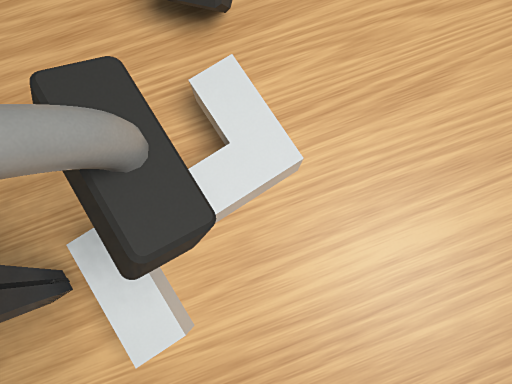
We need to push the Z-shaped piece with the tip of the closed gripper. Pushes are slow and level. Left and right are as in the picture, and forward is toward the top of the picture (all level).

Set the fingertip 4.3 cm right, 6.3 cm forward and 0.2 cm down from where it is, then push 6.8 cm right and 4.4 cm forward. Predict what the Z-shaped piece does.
It slides, and turns clockwise by about 10° (seen from above).
